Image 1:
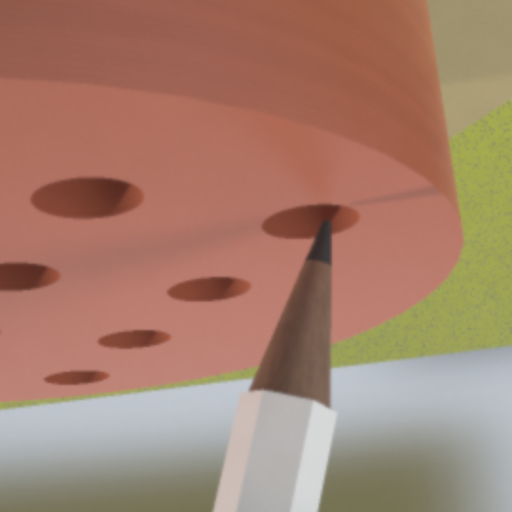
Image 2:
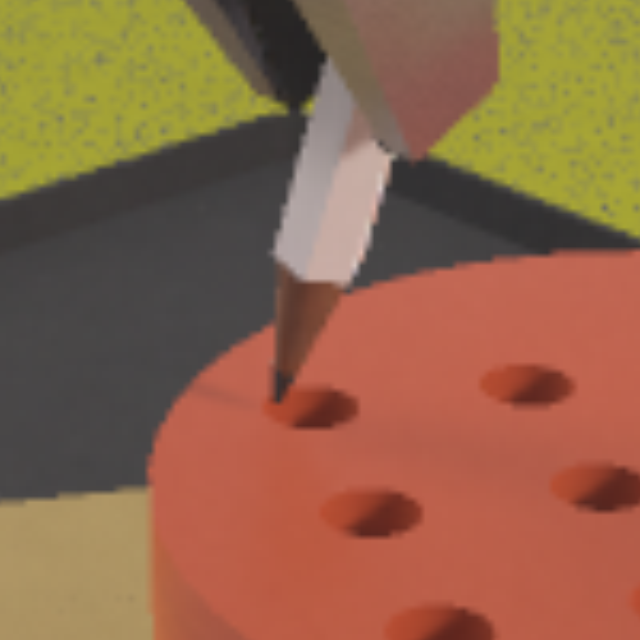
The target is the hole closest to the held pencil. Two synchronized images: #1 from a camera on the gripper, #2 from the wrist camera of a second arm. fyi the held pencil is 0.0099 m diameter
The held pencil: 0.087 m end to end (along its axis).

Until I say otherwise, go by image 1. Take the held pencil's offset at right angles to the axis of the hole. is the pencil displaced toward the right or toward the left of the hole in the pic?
toward the right
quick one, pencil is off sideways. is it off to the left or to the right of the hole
to the right
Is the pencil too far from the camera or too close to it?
Too close to the camera, by 3.8 mm.
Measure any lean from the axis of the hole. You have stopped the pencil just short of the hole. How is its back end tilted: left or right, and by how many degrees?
Left, 18°
